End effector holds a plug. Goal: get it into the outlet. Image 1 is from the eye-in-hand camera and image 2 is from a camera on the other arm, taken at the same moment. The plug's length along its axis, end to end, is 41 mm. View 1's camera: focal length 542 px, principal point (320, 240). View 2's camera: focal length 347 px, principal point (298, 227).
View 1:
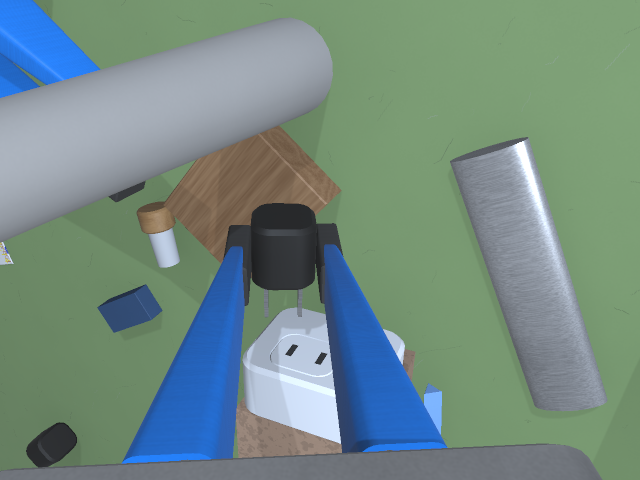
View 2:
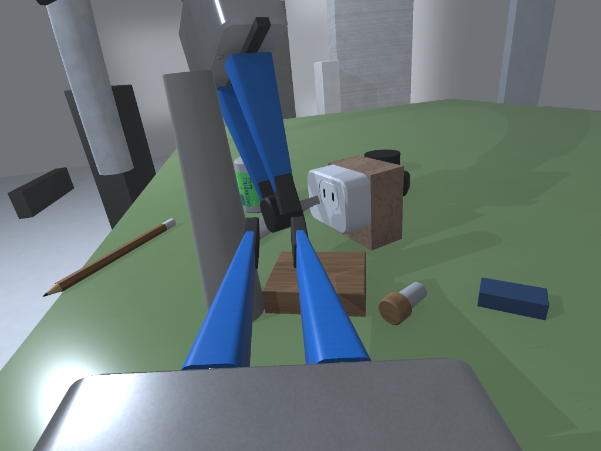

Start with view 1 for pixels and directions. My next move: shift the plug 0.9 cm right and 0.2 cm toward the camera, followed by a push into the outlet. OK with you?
No. Twist the plug 26° clockwise, as seen from its back end. Then make that move, and guide it straight in.
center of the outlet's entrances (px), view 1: (306, 354)
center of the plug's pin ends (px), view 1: (283, 313)
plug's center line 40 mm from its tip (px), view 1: (283, 218)
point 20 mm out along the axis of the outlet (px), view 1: (306, 312)
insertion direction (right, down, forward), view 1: [-0.02, 0.89, 0.46]
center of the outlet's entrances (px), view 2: (328, 195)
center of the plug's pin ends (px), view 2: (315, 201)
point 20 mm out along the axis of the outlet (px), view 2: (307, 201)
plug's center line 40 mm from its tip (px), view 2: (268, 215)
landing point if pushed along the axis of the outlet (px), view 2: (334, 195)
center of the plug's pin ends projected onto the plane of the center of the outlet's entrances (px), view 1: (283, 351)
